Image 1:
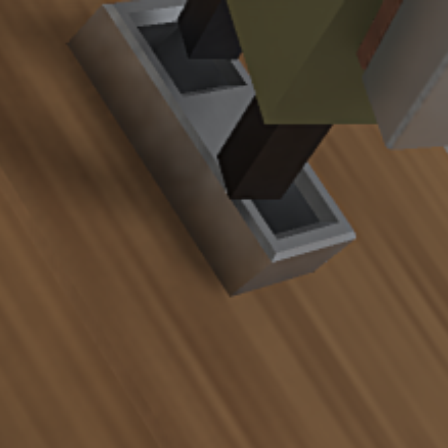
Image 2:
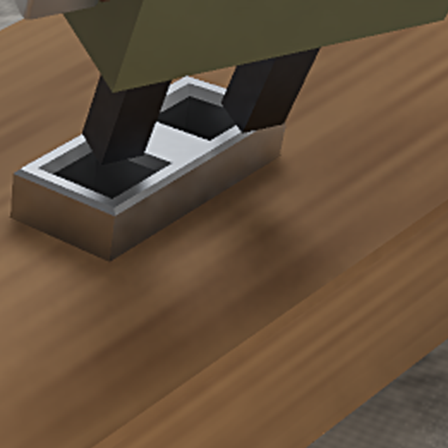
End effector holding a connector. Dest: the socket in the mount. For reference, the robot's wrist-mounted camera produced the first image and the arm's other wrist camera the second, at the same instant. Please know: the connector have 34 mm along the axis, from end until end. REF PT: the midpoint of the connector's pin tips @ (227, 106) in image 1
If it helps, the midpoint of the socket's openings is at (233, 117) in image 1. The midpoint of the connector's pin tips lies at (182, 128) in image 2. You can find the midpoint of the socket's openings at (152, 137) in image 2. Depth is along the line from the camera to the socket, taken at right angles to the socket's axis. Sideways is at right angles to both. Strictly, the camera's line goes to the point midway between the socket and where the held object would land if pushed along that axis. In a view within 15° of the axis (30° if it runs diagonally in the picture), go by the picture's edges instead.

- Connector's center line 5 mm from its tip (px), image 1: (258, 55)
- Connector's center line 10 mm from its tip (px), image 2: (222, 28)
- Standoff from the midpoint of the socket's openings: 1.6 mm
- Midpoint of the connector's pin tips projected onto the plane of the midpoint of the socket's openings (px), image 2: (179, 147)
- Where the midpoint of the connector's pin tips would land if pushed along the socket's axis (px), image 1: (210, 122)

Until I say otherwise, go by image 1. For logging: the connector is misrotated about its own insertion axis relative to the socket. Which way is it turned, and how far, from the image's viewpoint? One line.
clockwise 24.0 degrees

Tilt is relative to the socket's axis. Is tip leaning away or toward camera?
away

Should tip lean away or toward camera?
toward

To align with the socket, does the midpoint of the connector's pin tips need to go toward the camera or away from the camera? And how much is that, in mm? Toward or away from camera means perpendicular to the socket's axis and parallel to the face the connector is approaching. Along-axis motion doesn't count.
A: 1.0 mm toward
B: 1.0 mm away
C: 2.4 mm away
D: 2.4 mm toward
C

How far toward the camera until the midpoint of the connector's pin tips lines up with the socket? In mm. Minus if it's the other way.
-2.4
